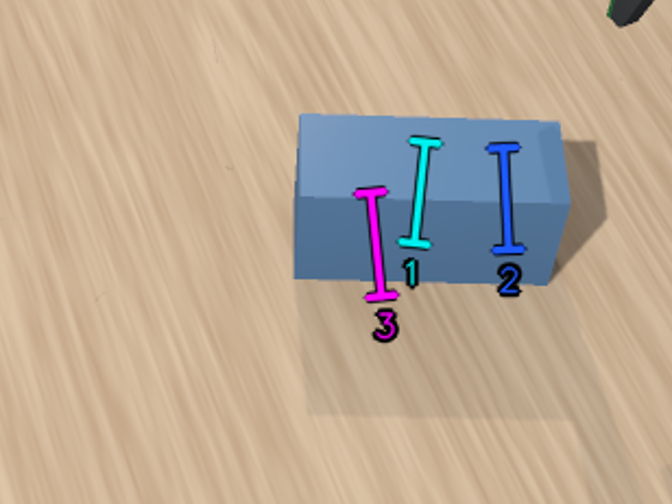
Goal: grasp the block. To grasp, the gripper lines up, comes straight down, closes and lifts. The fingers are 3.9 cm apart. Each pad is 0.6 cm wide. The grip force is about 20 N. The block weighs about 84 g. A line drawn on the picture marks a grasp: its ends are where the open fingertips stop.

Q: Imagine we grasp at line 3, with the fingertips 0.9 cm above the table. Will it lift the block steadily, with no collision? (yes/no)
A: no
